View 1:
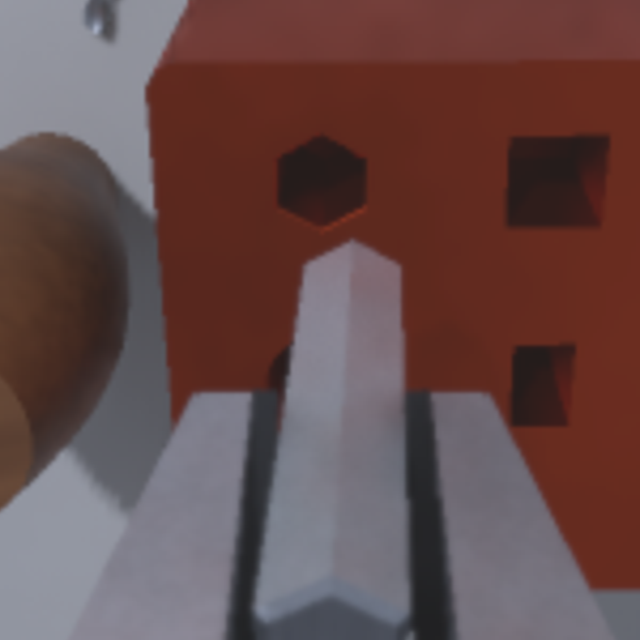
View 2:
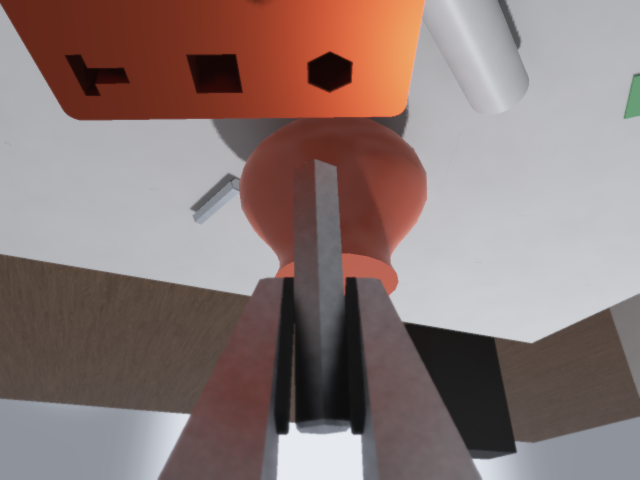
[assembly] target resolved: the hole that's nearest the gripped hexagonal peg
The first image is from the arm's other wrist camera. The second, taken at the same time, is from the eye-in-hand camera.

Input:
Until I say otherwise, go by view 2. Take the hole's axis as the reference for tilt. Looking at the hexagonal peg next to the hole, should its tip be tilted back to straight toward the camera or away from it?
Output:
Its tip should be tilted back away from the camera.
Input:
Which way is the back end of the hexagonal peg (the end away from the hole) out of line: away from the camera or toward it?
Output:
Away from the camera
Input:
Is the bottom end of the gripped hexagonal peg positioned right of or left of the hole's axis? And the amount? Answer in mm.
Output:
Left, 3.7 mm
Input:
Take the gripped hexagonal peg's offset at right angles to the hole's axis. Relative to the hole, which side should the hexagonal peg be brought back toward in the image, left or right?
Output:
Right
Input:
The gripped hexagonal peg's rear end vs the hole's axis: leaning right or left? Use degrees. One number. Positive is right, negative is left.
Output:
+1
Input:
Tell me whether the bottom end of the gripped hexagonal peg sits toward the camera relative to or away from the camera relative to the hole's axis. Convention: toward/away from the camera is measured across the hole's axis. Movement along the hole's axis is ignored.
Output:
Away
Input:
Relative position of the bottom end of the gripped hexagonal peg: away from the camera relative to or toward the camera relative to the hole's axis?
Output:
Away
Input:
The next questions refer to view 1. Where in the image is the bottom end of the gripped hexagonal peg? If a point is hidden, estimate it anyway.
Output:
[352, 287]
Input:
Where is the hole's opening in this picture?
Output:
[321, 183]
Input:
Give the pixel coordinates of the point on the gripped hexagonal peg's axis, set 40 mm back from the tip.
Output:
[337, 540]
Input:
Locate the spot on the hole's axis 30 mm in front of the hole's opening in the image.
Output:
[313, 300]
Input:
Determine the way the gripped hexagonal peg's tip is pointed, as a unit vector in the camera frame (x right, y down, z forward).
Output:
[0.03, -0.42, 0.91]
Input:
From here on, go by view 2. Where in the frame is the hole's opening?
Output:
[329, 72]
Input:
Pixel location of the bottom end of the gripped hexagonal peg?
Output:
[314, 172]
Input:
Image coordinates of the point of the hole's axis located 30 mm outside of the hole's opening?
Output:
[332, 171]
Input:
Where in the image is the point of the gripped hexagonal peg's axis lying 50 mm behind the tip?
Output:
[323, 424]
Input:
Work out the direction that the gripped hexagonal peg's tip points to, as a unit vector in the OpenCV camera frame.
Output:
[-0.03, -0.86, 0.50]
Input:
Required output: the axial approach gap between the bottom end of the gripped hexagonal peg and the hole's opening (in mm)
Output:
29.2 mm
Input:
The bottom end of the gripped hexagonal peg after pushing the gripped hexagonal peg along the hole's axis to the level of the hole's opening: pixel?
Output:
[314, 76]
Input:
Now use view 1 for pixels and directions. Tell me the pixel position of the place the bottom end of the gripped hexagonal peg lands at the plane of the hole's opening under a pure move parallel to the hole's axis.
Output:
[353, 175]
